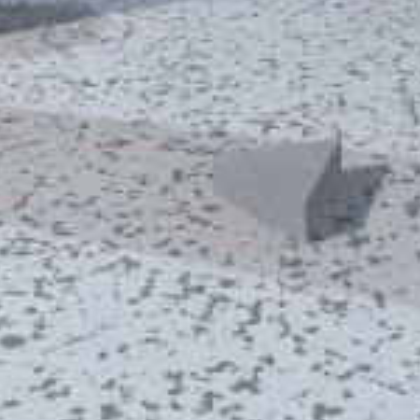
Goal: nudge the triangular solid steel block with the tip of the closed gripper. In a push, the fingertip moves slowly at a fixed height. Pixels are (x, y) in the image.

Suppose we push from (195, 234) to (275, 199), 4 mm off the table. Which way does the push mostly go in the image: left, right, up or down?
right

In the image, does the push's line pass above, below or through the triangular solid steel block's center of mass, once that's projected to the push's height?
Through it

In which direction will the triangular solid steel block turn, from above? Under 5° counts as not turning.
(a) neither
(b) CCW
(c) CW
a
